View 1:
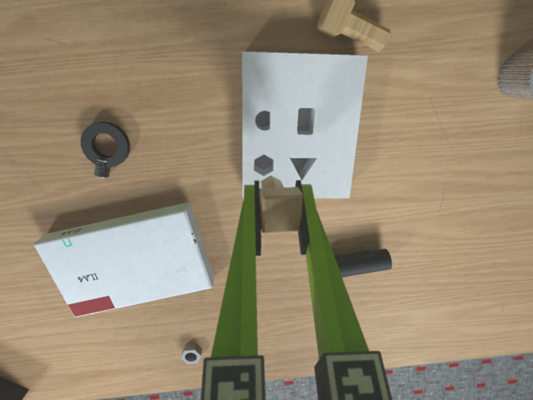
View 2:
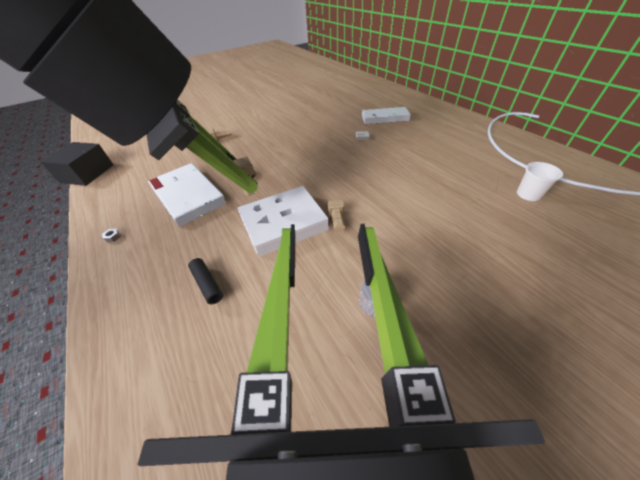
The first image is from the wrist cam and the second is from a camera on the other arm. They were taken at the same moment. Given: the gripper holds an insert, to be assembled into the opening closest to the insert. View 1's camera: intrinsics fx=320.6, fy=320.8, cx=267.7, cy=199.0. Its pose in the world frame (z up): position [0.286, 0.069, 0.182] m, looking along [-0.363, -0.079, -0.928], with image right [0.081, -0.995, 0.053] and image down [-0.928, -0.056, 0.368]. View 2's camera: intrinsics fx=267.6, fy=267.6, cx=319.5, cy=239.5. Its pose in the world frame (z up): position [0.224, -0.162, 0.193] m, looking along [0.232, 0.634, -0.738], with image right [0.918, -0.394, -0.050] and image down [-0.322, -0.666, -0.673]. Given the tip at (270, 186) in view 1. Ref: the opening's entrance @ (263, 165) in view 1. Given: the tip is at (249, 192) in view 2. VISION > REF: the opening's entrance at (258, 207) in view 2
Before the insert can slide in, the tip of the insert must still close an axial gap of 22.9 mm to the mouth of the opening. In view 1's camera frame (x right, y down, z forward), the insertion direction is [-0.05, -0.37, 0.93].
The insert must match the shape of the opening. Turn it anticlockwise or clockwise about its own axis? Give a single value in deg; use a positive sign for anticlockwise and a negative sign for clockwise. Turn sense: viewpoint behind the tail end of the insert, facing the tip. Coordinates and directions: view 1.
-1

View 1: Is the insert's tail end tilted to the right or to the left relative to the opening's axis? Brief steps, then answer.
Tip at (270, 186)
30 mm back along its center line: (281, 211)
If it were straight, that would be at (275, 211)
The difference has a component of 5.7 px to the right
At about 2.57 px/mm, that's 5.7 / 2.57 = 2.2 mm
Its tail end leans asin(2.2 / 30) = 4° that way, so its tip points to the left
Answer: Right

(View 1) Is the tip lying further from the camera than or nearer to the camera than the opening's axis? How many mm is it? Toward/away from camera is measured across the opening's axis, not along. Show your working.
View 1: tip at (270, 186), opening at (263, 165)
View 2: tip at (249, 192), opening at (258, 207)
Let g be the gap along the axis, d the offset away from view 1's camera, and s the offset to the right in view 1
s ≈ 1.7 mm
In view 1 it looks 10.2 mm out along the axis: 0.27 g + 0.96 d - 0.02 s = 10.2
In view 2 it looks 16.1 mm out along the axis: 0.78 g - 0.19 d - 0.6 s = 16.1
Solving: g = 23.0 mm, d = 4.2 mm
Answer: Further, 4.2 mm
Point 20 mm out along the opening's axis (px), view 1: (265, 176)
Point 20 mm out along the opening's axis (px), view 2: (253, 192)
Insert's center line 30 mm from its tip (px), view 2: (242, 166)
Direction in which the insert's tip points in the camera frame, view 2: [0.02, 0.62, 0.78]
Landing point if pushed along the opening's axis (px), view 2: (255, 210)
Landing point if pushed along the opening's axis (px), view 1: (268, 172)

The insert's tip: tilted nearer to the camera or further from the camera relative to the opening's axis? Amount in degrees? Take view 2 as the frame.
Further, 4°

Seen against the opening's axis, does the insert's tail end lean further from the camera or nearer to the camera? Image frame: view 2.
Nearer
